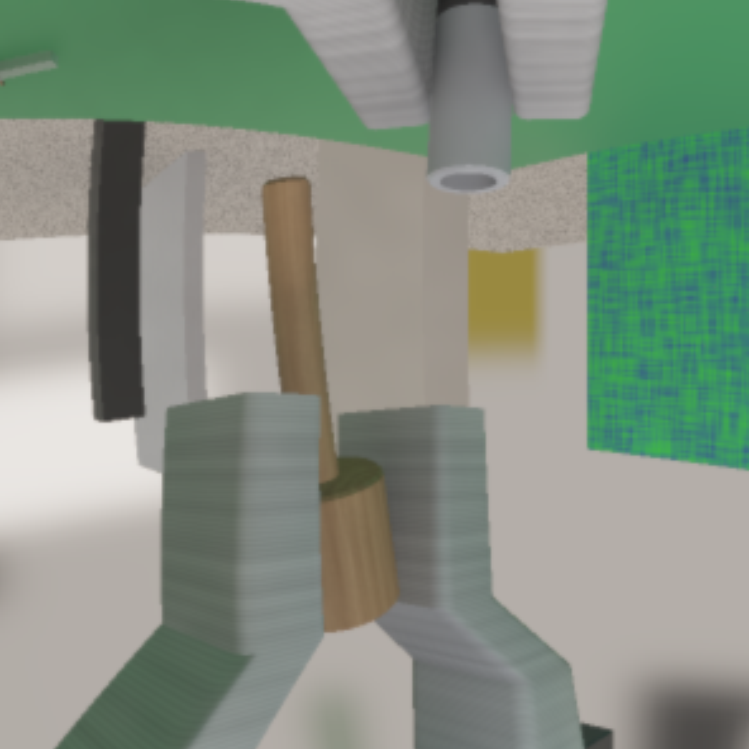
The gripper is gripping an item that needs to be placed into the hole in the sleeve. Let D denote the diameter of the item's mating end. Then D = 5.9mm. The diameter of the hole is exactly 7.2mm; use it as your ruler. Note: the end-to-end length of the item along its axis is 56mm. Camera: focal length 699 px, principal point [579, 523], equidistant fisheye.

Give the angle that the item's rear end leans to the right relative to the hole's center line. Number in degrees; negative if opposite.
5
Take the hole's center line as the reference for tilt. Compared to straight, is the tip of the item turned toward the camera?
Yes
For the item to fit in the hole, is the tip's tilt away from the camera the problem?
No
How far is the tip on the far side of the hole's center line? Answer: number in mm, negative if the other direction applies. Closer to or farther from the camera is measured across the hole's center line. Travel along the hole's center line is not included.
-3.1
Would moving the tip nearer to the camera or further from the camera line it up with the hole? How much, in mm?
3.1 mm further
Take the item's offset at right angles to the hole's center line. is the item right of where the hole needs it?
no
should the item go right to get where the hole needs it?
yes
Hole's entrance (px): [468, 182]
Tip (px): [285, 179]
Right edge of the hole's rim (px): [496, 183]
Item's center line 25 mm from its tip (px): [303, 381]
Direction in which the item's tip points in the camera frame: [-0.02, -0.92, -0.40]
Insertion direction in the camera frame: [0.00, -0.99, -0.15]
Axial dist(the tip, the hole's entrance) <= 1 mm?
Yes
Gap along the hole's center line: 0.7 mm
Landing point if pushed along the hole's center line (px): [286, 173]
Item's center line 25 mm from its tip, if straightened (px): [278, 386]
